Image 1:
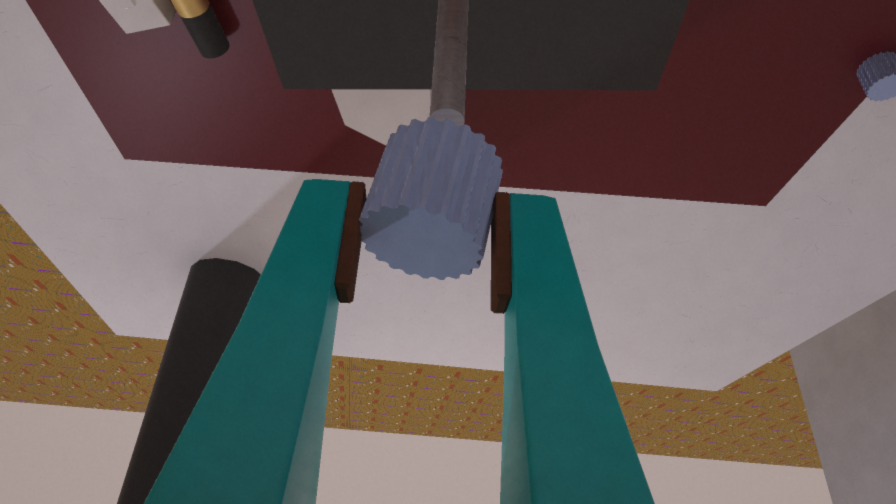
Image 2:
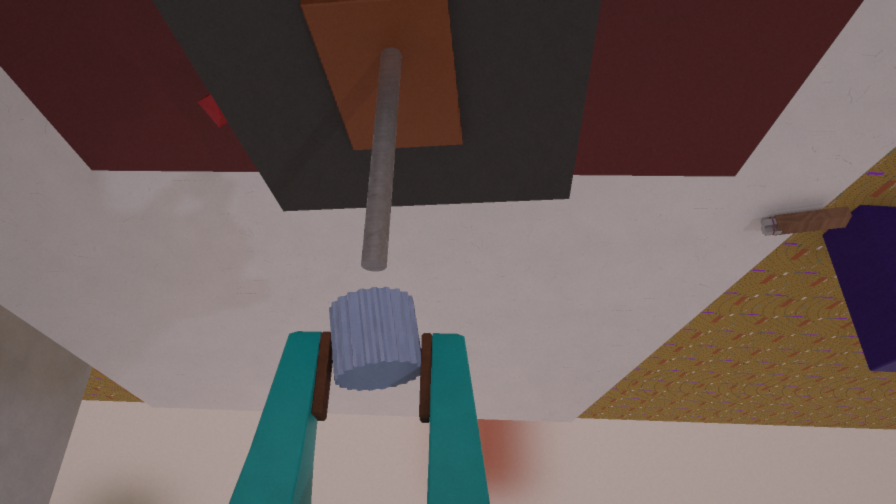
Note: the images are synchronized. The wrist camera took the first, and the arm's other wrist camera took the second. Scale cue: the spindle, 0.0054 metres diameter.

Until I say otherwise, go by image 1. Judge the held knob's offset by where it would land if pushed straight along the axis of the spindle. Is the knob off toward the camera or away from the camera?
toward the camera

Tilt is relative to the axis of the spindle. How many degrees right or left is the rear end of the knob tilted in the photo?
10.2° left.

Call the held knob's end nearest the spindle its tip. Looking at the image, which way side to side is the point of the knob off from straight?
Right
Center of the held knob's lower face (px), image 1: [444, 161]
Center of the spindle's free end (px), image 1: [446, 121]
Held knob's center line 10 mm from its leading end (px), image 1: [427, 217]
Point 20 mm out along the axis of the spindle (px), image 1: [440, 231]
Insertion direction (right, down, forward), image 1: [0.05, -0.85, 0.52]
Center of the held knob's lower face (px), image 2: [371, 305]
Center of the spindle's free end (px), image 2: [373, 265]
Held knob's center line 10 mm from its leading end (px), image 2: [377, 353]
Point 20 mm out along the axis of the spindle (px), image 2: [366, 359]
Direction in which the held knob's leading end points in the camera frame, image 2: [-0.16, -0.86, 0.48]
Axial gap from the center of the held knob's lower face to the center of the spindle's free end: 8.6 mm
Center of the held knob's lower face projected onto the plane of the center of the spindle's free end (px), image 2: [374, 267]
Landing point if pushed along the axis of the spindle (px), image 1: [446, 116]

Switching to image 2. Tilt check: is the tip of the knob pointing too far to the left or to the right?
left

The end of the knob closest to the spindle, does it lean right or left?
It leans left.
